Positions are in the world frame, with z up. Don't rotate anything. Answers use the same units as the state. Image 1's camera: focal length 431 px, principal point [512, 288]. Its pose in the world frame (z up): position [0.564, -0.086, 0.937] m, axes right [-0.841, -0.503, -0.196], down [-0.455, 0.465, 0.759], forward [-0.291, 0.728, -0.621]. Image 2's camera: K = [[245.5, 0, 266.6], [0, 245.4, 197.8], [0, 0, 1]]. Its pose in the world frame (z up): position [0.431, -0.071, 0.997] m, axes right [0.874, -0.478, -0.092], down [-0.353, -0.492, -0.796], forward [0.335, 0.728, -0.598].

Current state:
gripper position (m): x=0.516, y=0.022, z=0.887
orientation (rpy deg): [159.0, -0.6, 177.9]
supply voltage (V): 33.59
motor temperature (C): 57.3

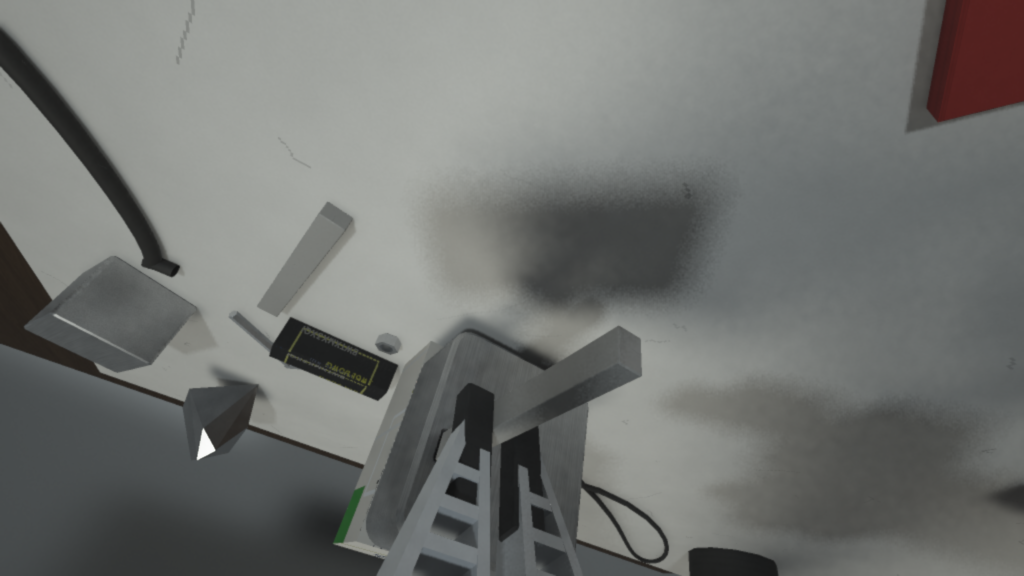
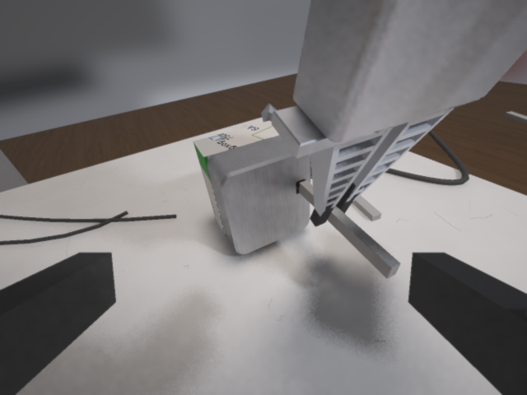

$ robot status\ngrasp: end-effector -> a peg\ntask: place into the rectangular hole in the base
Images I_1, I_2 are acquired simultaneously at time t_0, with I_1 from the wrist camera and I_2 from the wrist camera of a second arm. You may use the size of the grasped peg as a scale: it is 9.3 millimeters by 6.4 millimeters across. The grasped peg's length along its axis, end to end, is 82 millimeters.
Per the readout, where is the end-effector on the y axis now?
0.022
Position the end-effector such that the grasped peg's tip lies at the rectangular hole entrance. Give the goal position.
x=0.515, y=0.024, z=0.886
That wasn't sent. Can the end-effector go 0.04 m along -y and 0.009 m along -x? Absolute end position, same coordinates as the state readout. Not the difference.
x=0.507, y=-0.018, z=0.887
